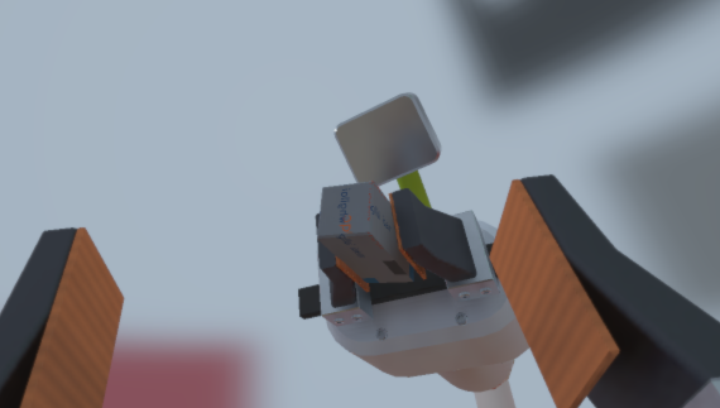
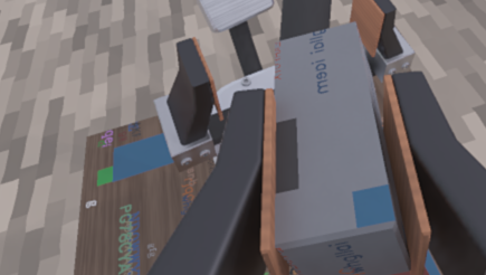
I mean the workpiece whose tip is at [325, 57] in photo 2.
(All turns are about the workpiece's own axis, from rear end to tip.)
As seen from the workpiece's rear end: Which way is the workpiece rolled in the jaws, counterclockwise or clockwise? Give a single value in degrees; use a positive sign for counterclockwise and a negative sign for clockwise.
+11
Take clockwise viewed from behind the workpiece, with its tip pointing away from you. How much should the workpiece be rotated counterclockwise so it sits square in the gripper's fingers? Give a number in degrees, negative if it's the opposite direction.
-11
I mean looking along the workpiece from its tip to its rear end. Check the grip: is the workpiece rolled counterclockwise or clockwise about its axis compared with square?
clockwise
